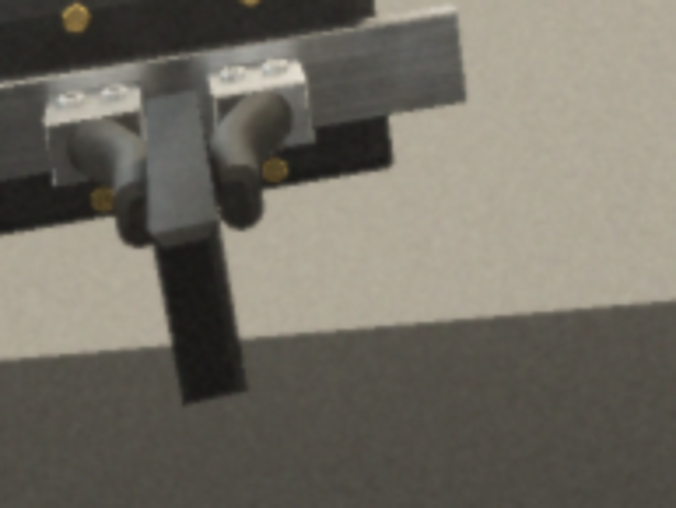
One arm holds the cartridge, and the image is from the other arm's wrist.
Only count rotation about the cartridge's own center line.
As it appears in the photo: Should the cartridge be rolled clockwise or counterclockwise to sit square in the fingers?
Clockwise
